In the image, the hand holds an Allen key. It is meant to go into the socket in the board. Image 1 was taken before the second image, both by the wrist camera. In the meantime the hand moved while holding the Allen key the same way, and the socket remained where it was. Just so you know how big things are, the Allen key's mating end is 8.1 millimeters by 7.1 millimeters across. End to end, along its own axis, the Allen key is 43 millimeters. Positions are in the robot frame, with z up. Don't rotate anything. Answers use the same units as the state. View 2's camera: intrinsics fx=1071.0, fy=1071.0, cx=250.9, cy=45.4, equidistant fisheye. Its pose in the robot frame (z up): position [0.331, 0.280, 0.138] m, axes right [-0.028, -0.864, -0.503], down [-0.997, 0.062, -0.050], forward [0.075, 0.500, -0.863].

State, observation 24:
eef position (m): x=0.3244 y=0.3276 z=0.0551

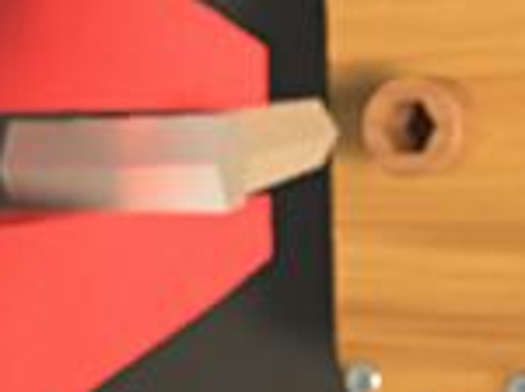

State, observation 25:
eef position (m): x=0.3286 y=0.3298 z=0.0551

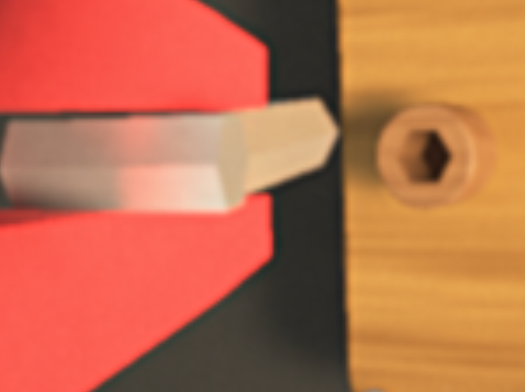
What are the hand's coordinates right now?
x=0.3286 y=0.3298 z=0.0551
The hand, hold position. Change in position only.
x=0.0000 y=0.0000 z=0.0000
